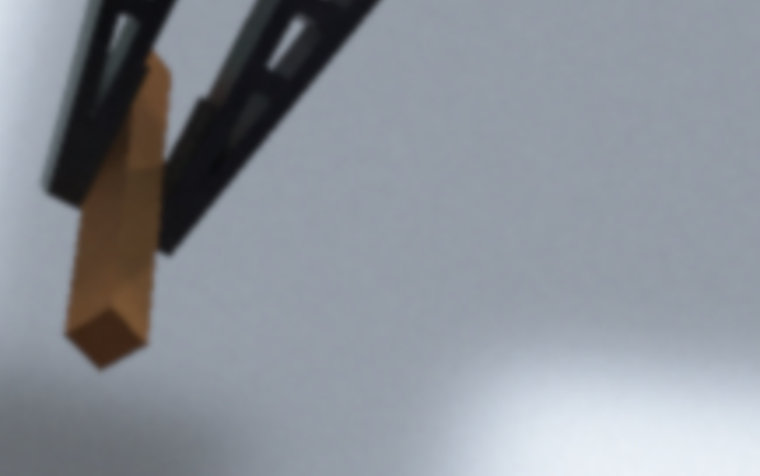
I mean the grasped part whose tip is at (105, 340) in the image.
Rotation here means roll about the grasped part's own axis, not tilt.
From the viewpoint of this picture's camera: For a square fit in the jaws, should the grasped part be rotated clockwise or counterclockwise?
counterclockwise
